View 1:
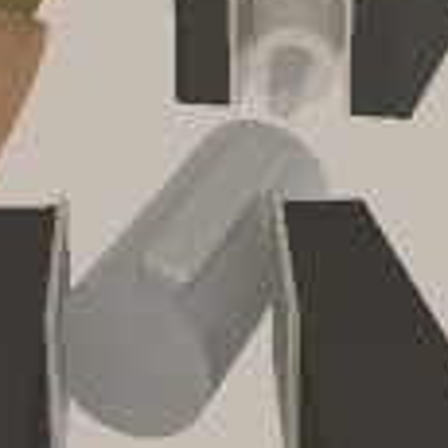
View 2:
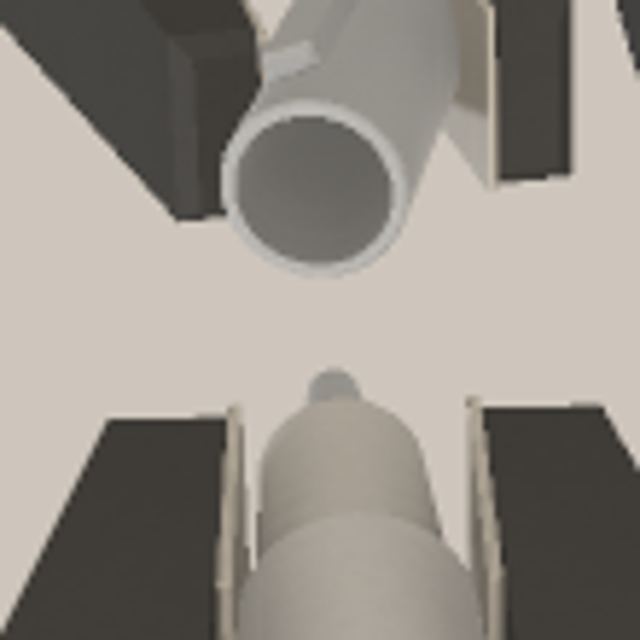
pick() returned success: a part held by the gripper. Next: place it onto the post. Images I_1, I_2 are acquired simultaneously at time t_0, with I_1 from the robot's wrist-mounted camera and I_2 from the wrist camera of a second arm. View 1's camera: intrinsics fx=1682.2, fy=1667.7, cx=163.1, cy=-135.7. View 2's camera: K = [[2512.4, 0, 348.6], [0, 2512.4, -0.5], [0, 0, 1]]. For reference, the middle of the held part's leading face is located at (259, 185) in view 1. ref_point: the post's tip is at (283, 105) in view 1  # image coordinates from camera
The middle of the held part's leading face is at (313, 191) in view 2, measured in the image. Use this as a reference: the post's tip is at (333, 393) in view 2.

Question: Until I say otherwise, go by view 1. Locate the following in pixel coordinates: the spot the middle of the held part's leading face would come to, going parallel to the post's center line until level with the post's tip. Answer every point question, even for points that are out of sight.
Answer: (284, 77)
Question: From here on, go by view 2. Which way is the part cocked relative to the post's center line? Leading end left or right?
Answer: left
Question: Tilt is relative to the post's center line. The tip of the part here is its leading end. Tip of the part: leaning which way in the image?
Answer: Left
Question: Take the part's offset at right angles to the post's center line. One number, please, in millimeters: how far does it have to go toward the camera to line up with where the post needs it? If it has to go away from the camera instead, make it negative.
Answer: -3.5 mm
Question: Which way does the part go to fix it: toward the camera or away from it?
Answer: Away from the camera, 3.5 mm.
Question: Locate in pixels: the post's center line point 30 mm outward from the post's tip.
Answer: (313, 212)
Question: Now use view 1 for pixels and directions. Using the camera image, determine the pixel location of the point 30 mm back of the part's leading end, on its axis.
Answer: (140, 344)
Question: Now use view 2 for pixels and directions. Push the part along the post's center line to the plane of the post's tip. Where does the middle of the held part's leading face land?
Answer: (330, 346)
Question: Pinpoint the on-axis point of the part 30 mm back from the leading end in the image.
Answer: (378, 56)
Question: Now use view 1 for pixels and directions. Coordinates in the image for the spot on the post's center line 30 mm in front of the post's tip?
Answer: (255, 234)
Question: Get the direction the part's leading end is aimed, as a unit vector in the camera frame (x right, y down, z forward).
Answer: [0.39, -0.29, 0.88]
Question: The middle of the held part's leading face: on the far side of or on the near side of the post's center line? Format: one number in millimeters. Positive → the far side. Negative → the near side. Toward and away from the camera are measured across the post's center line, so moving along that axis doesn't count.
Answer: -3.4
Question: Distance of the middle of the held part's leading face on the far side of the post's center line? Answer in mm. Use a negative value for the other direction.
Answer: -3.4
